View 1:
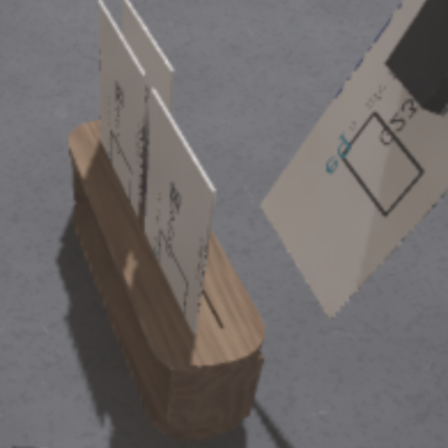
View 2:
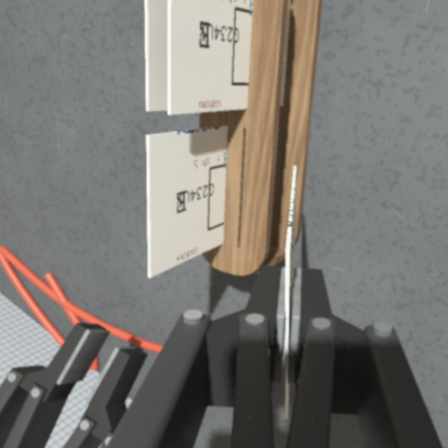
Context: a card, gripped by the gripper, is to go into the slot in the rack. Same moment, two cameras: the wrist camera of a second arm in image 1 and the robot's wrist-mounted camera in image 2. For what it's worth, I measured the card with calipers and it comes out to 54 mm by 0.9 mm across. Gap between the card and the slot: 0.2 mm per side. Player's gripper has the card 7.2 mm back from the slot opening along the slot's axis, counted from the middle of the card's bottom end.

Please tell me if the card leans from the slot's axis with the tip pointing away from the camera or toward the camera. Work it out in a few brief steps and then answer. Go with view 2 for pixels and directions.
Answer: Tip at [294, 229]
50 mm back along its center line: [290, 282]
If it were straight, that would be at [230, 263]
The difference has a component of 39.5 px toward the camera
At about 2.47 px/mm, that's 39.5 / 2.47 = 16.0 mm
Its back end leans asin(16.0 / 50) = 19° that way, so its tip points away from the camera
=> Away

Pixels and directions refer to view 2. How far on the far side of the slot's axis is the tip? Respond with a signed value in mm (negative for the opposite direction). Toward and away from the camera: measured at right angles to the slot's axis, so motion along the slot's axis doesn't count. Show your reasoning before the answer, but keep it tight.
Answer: View 2: tip at [294, 229], slot at [241, 190]
View 1: tip at [293, 259], slot at [194, 273]
Let g be the gap along the axis, d the offset away from view 2's camera, and s the offset downward in view 2
s ≈ 24.1 mm
In view 2 it looks -15.5 mm out along the axis: 0.54 g + 0.84 d - 0.08 s = -15.5
In view 1 it looks 7.5 mm out along the axis: 0.76 g - 0.53 d - 0.37 s = 7.5
Solving: g = 7.1 mm, d = -20.7 mm
=> -20.7

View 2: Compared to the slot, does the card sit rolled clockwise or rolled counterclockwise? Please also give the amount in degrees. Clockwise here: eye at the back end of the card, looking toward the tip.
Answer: Counterclockwise, 3°

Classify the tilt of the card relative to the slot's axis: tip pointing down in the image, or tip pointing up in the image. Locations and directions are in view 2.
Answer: Up

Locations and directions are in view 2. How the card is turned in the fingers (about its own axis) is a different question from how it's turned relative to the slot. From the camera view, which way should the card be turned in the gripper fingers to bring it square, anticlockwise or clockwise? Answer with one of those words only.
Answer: clockwise

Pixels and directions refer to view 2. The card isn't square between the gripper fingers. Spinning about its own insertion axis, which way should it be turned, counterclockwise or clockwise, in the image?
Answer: clockwise
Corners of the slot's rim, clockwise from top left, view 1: [168, 227], [172, 226], [223, 326], [219, 326]
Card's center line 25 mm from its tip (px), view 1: [342, 197]
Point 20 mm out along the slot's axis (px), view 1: [200, 224]
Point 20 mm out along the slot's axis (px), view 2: [216, 198]
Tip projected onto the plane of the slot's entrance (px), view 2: [301, 225]
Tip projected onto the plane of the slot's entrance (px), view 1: [289, 276]
